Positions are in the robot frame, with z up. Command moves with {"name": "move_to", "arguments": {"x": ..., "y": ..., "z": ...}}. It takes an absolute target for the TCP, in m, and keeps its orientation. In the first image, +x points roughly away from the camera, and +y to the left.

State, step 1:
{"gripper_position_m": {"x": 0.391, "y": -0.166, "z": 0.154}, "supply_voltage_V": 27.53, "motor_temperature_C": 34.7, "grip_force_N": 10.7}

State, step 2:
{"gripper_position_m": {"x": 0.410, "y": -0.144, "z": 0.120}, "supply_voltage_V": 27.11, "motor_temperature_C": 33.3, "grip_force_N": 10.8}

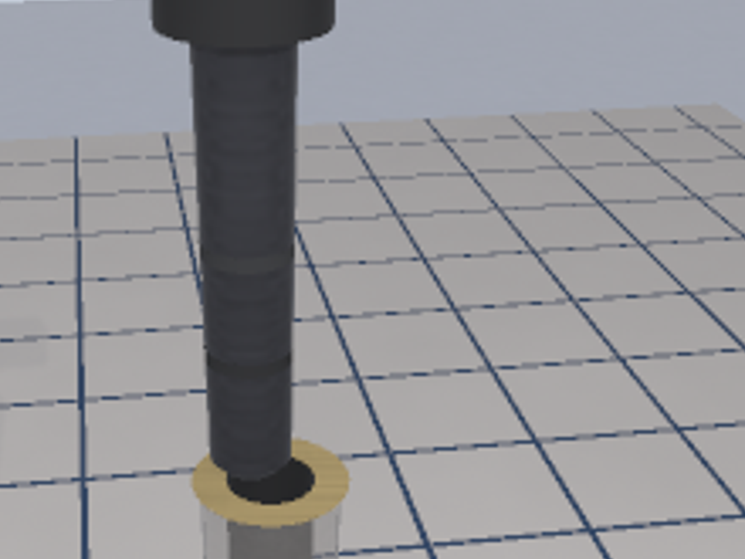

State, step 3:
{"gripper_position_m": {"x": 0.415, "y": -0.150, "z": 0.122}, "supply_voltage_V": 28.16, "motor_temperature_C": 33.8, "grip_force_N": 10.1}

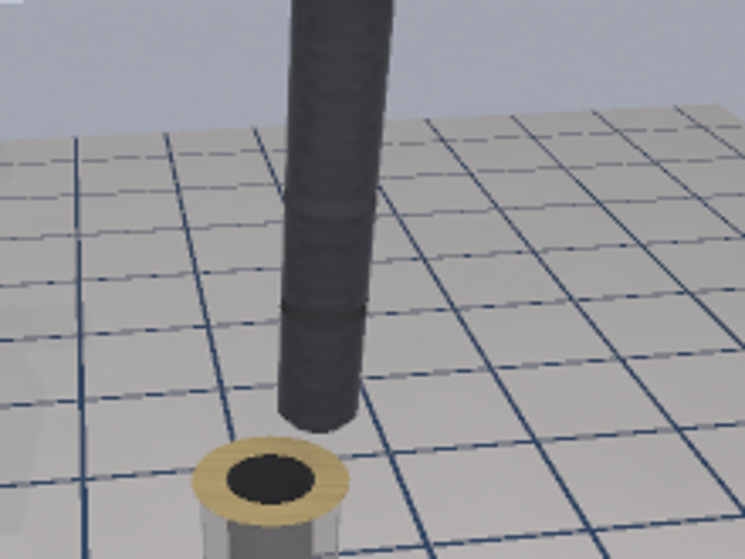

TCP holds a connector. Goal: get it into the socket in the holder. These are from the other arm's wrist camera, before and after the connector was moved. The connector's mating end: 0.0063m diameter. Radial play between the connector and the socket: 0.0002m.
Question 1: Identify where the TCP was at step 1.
{"x": 0.391, "y": -0.166, "z": 0.154}
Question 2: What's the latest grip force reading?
10.1 N
